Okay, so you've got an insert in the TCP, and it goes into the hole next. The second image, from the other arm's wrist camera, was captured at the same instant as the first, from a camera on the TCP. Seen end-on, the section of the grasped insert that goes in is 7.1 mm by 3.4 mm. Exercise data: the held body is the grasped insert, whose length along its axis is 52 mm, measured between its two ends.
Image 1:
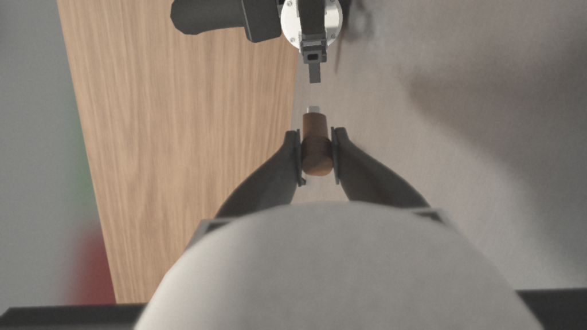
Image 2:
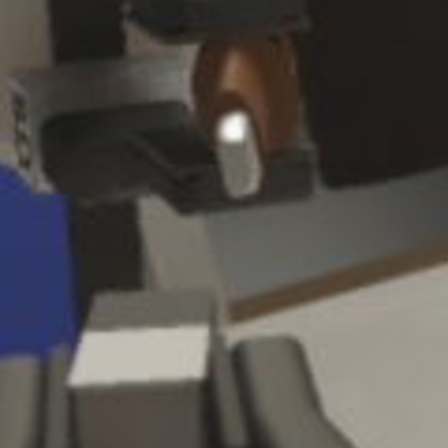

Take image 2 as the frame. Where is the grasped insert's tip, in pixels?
[236, 165]

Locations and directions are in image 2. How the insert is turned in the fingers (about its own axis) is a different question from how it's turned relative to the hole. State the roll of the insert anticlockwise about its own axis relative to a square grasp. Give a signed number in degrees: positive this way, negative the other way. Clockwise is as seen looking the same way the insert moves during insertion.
-8.6

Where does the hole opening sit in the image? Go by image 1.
[313, 57]

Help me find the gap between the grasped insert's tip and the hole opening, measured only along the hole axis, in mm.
66.0 mm

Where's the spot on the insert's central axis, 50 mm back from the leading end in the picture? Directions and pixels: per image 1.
[317, 162]

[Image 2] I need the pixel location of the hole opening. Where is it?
[161, 368]

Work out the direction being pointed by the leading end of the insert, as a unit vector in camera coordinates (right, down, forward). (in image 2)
[-0.13, 0.37, -0.92]

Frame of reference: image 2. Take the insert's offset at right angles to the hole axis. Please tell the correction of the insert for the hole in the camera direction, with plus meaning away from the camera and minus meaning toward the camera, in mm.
+2.4 mm

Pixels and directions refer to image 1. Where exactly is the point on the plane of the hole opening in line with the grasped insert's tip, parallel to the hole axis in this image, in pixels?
[311, 63]

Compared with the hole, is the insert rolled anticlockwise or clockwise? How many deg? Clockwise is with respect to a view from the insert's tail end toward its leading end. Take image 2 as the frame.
Clockwise, 8.6 degrees

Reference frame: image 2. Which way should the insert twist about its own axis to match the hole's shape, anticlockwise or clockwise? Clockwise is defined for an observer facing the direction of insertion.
Anticlockwise

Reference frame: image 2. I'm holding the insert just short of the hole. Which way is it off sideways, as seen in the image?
Right.

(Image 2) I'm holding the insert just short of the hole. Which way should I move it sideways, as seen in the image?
Left.

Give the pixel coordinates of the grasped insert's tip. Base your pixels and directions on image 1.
[313, 108]

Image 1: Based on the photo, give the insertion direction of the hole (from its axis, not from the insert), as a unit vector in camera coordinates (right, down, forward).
[0.02, -0.60, 0.80]

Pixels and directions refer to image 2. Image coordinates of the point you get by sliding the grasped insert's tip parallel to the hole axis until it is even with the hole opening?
[214, 346]

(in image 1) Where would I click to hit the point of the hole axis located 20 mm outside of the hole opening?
[313, 68]

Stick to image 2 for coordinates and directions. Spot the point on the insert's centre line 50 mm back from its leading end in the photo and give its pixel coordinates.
[246, 80]
